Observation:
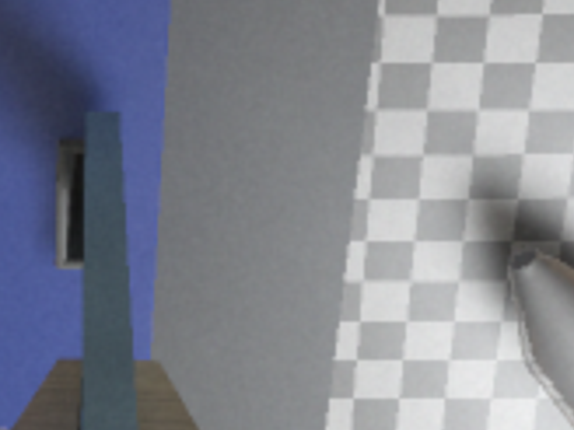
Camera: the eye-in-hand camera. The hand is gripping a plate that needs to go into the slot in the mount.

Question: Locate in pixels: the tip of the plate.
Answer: x=101, y=165
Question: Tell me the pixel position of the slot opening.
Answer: x=87, y=209
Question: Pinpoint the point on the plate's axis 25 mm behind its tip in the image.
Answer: x=102, y=230
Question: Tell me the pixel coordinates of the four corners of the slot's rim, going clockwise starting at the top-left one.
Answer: x=68, y=154, x=110, y=156, x=106, y=262, x=65, y=260
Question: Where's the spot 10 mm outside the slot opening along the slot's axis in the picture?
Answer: x=85, y=237
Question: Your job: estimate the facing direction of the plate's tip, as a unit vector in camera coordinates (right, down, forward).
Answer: [-0.01, -0.34, 0.94]
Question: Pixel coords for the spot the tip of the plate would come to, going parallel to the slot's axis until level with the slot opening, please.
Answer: x=101, y=163
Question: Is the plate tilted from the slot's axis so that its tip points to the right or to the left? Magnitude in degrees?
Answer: left, 2°
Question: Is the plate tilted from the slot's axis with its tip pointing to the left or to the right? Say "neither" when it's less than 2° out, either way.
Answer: neither
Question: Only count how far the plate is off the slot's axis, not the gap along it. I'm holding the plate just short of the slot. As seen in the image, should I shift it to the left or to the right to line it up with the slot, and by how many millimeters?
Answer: To the left, 2.1 mm
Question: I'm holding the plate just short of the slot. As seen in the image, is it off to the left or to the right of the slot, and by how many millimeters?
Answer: To the right, 2.1 mm
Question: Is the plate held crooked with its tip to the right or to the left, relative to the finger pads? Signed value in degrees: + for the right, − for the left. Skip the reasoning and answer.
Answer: -2
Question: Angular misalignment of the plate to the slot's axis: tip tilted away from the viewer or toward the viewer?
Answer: away
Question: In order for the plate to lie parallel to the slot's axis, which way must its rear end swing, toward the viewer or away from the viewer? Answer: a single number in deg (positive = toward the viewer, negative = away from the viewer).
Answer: -3
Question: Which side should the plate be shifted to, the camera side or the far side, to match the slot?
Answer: The far side, 9.7 mm.
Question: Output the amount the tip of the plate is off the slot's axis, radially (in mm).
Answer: 9.9 mm
